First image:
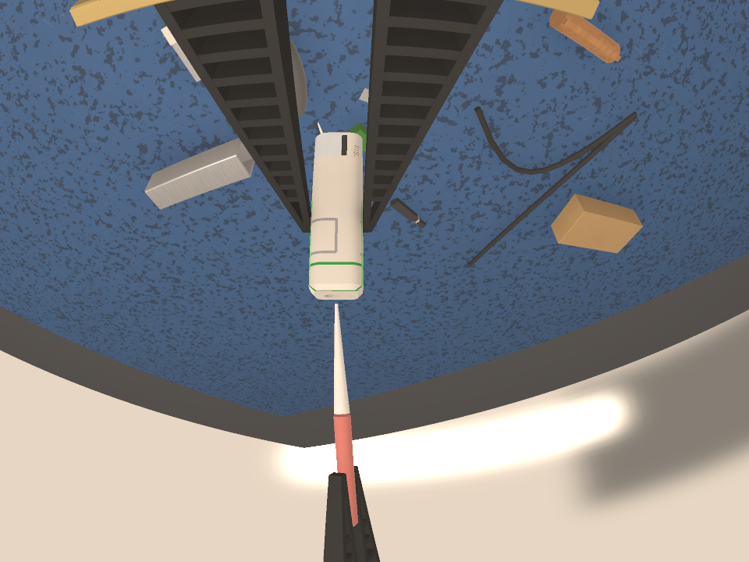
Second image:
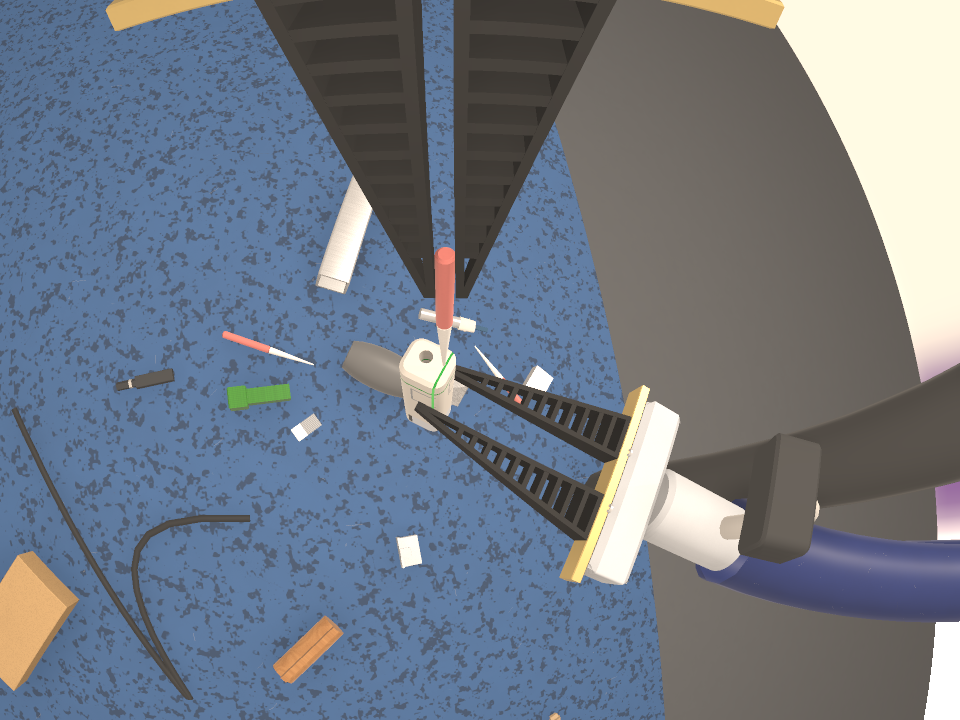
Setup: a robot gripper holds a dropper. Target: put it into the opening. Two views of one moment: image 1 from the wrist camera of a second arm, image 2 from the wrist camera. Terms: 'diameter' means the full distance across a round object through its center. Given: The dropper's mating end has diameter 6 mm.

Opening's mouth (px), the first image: [332, 296]
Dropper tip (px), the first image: [336, 303]
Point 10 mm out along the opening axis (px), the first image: [332, 319]
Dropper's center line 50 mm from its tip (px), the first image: [343, 433]
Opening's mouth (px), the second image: [426, 356]
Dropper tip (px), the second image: [443, 364]
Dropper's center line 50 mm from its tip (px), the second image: [444, 313]
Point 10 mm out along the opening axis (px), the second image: [425, 347]
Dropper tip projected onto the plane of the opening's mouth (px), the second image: [443, 369]
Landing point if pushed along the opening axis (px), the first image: [336, 290]
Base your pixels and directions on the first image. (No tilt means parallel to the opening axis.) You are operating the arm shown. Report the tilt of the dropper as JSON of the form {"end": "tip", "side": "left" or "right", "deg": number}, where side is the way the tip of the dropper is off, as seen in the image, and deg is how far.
{"end": "tip", "side": "left", "deg": 3}
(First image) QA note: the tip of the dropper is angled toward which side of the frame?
Left
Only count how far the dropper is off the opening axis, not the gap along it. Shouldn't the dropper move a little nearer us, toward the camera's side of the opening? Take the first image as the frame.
No
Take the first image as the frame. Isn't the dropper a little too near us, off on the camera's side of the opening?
Yes
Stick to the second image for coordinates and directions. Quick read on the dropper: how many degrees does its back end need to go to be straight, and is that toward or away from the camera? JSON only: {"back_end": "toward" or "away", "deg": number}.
{"back_end": "away", "deg": 2}
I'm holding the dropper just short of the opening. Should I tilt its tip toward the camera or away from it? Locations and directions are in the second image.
Toward the camera.
